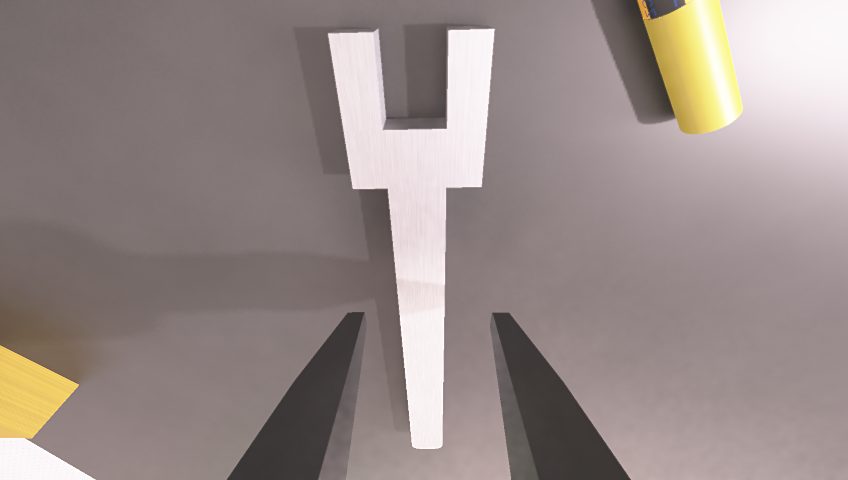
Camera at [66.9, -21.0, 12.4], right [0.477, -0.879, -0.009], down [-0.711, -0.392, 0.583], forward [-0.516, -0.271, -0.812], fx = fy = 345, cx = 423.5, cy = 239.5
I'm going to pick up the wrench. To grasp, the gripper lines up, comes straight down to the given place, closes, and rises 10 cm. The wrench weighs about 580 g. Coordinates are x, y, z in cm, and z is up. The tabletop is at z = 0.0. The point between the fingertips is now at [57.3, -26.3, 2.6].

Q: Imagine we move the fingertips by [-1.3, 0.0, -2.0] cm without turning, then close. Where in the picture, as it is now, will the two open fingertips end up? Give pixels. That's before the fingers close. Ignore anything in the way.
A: [360, 303] and [467, 303]

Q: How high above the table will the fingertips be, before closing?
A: 0.7 cm

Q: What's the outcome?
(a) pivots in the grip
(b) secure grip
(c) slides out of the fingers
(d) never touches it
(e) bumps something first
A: b

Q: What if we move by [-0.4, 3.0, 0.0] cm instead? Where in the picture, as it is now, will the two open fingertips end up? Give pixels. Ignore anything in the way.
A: [292, 299] and [422, 299]

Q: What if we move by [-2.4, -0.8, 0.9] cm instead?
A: [358, 372] and [477, 372]

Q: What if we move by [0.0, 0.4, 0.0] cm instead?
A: [357, 315] and [483, 315]

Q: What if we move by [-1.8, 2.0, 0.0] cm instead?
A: [306, 327] and [428, 327]
